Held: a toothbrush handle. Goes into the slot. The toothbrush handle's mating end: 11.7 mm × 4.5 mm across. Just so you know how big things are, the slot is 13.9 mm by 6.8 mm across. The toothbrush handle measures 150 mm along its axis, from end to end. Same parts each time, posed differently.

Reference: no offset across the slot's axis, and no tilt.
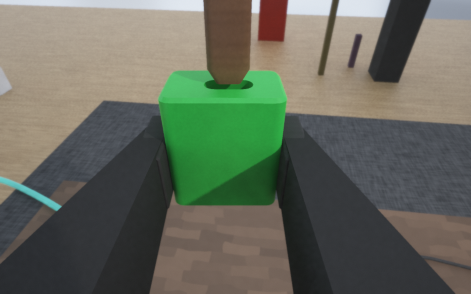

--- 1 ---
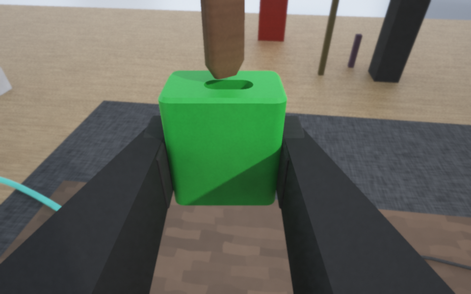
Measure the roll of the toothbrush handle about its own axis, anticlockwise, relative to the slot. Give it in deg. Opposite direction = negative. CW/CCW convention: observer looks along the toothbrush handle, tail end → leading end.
32
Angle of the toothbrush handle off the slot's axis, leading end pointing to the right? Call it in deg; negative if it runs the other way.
1
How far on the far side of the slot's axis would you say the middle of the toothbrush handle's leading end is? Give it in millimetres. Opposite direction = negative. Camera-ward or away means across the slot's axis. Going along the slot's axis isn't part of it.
1.3
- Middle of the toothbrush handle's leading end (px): [225, 75]
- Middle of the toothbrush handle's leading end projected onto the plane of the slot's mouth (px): [225, 82]
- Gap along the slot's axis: 2.0 mm

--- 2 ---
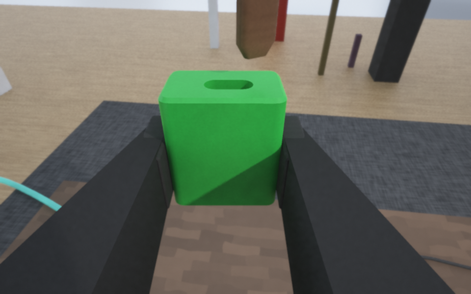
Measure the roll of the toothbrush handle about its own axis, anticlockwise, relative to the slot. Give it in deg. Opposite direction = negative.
28
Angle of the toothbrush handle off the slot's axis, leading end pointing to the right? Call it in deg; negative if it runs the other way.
0
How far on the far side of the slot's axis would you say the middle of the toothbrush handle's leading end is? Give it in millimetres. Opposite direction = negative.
4.5
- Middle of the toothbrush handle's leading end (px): [255, 55]
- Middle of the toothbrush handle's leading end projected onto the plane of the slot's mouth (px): [254, 78]
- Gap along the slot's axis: 6.7 mm

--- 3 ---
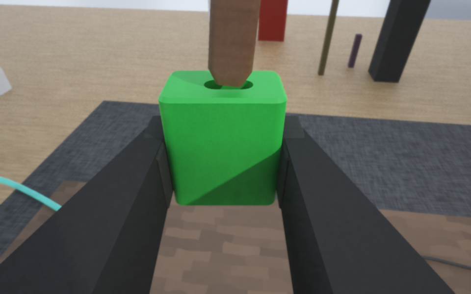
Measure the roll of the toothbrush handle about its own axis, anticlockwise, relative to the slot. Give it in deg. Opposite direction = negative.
-5
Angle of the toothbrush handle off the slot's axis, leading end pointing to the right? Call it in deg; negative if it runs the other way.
-5
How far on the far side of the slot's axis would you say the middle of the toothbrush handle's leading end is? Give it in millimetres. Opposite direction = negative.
-3.7
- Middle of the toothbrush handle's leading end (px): [228, 84]
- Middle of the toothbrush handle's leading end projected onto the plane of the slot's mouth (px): [228, 89]
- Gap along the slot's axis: 1.5 mm

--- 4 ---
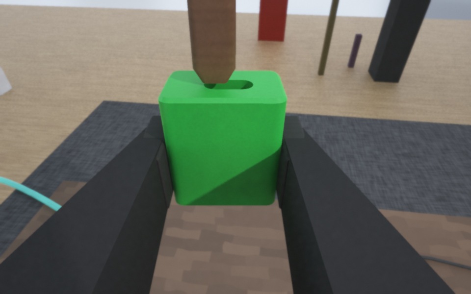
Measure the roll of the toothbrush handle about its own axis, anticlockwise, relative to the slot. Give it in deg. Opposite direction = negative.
0
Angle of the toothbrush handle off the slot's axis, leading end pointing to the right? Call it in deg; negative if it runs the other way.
0
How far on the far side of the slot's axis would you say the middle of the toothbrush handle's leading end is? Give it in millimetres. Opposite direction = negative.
-0.2
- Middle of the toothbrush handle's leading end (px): [214, 81]
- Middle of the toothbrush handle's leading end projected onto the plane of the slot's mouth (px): [214, 84]
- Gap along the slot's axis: 1.0 mm

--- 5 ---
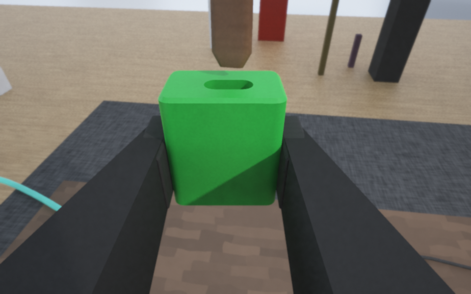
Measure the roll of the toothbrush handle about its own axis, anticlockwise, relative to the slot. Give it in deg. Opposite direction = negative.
-19
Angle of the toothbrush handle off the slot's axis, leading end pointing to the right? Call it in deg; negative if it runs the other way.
0
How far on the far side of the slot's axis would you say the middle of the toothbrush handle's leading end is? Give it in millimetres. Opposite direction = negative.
4.6
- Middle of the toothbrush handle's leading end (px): [231, 66]
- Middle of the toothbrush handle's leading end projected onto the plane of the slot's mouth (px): [231, 78]
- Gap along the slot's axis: 3.4 mm
